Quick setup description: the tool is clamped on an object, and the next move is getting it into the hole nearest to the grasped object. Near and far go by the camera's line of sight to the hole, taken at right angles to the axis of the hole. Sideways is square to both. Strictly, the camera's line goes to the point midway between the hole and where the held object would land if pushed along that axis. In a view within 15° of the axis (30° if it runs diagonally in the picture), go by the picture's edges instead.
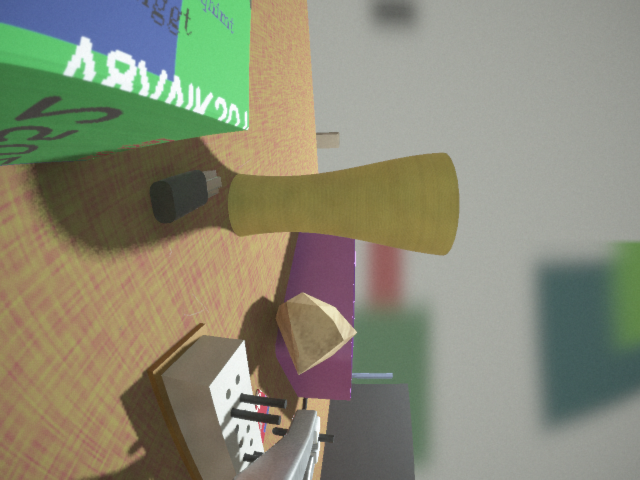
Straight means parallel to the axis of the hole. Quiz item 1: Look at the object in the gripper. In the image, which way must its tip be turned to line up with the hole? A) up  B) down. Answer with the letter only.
B
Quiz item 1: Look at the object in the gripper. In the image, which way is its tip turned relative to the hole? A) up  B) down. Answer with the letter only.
A
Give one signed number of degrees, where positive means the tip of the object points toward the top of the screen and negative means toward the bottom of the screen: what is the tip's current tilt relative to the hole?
2.2
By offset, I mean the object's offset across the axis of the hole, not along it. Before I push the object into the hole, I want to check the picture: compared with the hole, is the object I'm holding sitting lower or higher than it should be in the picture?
higher
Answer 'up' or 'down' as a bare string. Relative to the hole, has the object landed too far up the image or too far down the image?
up
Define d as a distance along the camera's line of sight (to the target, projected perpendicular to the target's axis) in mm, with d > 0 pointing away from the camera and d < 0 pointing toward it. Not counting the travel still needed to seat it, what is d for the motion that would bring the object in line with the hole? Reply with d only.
-3
